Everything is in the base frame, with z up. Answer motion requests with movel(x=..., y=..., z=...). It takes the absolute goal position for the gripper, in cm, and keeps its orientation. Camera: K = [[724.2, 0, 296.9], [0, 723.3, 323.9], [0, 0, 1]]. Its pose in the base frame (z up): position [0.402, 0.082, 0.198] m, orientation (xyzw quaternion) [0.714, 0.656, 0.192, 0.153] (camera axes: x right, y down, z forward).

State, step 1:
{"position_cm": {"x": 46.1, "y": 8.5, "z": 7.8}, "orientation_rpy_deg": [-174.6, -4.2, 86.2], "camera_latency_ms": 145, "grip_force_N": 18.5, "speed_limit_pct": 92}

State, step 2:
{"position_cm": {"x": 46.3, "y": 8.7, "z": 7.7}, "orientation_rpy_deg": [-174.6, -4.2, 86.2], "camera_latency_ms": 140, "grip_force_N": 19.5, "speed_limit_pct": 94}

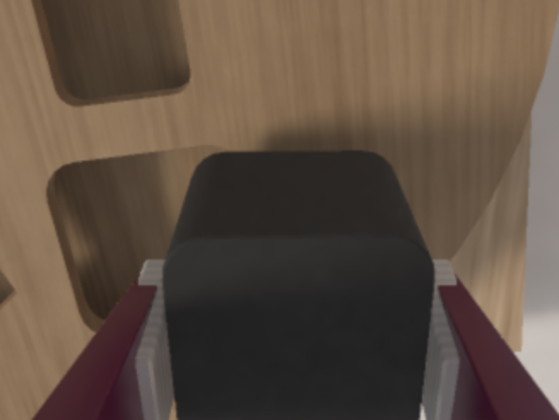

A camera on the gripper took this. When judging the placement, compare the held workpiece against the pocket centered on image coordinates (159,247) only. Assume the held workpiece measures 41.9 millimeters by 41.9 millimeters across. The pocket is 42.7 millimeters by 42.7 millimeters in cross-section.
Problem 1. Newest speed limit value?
94%

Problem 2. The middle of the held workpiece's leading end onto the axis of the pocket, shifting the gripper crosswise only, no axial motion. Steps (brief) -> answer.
Now at {"x": 46.3, "y": 8.7, "z": 7.7}
Move by {"x": 0.1, "y": -3.0, "z": 0.0}
x: 46.3 + 0.1 = 46.4
y: 8.7 - 3.0 = 5.7
z: 7.7 + 0.0 = 7.7
So: movel(x=46.4, y=5.7, z=7.7)

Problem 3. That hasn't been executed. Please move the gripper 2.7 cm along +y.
movel(x=46.3, y=11.4, z=7.7)
